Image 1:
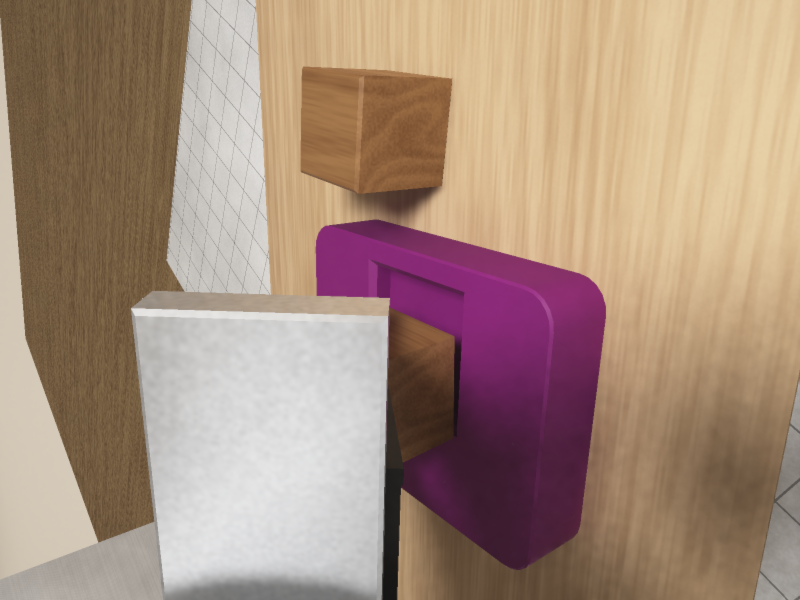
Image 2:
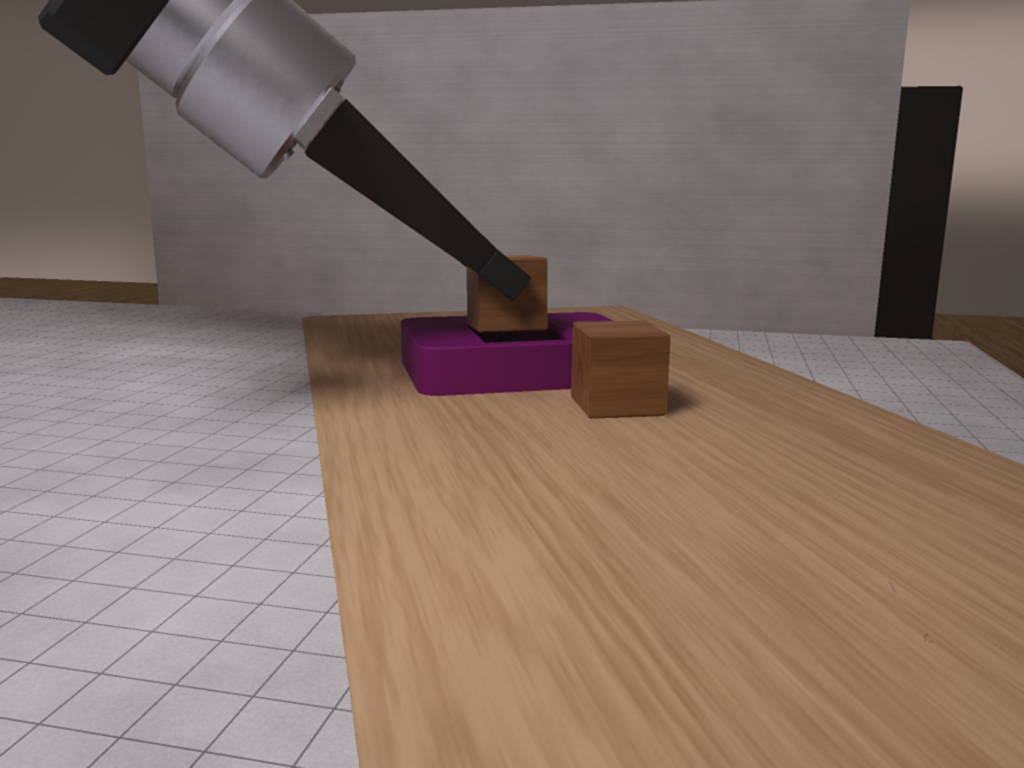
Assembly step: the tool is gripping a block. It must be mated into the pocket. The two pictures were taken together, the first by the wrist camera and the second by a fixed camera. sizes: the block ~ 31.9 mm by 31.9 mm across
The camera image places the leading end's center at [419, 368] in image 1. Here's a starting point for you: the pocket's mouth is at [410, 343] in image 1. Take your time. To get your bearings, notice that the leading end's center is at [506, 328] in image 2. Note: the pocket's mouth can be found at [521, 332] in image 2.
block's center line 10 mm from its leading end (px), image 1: [393, 378]
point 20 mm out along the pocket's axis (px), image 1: [356, 358]
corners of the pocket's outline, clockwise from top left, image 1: [372, 266], [458, 297], [452, 428], [371, 381]
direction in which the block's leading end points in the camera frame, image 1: [0.78, -0.23, 0.57]
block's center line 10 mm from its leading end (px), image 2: [506, 307]
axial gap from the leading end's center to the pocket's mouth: 1.1 mm
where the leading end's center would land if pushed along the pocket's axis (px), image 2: [506, 330]
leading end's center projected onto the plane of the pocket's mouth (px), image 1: [422, 367]

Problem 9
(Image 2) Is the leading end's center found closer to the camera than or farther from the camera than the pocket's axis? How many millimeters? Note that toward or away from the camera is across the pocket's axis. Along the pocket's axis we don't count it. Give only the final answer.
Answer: farther, 4.2 mm

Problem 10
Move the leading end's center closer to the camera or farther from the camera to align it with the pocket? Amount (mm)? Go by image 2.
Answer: closer, 4.2 mm

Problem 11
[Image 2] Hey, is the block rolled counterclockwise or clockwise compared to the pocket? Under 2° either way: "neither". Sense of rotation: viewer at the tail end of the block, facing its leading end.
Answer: neither

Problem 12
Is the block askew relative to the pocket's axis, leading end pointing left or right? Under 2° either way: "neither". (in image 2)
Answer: neither

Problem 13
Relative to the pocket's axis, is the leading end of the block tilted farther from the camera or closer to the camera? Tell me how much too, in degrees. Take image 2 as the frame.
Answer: closer, 3°

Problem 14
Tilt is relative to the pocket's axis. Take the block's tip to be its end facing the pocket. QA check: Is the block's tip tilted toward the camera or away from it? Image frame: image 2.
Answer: The tip is tilted 3° toward the camera.

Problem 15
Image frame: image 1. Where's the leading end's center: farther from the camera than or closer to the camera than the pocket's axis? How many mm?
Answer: closer, 2.4 mm

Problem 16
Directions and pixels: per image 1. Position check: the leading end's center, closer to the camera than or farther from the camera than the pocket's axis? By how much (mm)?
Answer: closer, 2.4 mm
